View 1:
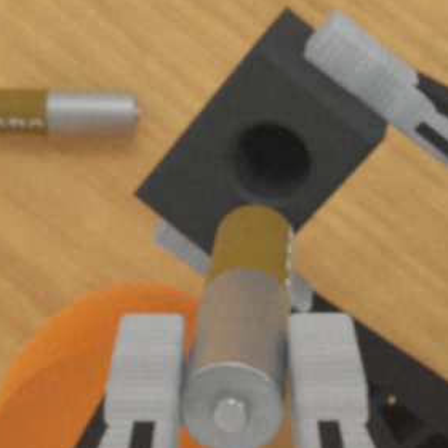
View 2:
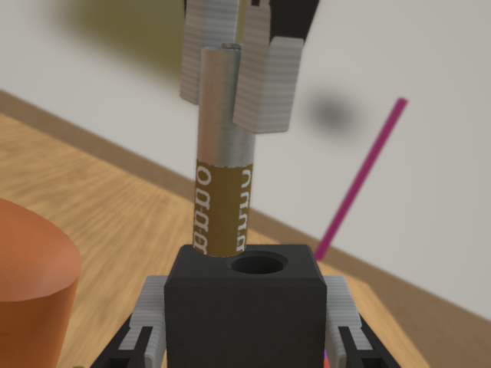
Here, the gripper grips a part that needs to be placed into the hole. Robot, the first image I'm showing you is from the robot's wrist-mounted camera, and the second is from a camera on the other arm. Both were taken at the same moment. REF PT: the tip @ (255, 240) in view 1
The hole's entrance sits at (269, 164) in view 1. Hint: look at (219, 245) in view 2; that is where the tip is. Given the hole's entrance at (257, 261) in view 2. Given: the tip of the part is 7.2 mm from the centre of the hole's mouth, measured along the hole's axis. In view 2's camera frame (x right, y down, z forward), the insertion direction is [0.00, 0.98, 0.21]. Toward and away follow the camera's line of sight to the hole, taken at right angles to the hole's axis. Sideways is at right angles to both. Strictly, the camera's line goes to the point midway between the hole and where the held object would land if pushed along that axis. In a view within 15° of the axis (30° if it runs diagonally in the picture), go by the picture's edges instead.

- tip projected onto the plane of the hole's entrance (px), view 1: (263, 223)
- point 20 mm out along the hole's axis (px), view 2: (257, 192)
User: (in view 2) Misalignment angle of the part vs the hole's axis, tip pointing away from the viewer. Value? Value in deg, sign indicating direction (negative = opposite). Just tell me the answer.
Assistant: 7
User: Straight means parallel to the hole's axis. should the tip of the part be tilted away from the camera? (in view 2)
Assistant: no
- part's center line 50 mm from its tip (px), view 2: (232, 48)
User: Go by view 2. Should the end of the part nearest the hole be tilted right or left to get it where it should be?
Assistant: right
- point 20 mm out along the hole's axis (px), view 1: (246, 208)
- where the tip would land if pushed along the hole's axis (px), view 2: (219, 270)
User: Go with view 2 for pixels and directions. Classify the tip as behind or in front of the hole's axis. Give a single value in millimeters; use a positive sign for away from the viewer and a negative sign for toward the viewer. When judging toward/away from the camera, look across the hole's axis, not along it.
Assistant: -6.4
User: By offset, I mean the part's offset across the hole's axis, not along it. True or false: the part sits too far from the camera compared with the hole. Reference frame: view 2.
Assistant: False
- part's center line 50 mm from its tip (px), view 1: (230, 411)
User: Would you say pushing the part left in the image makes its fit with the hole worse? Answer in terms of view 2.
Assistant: Yes
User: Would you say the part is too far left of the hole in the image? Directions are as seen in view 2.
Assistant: Yes
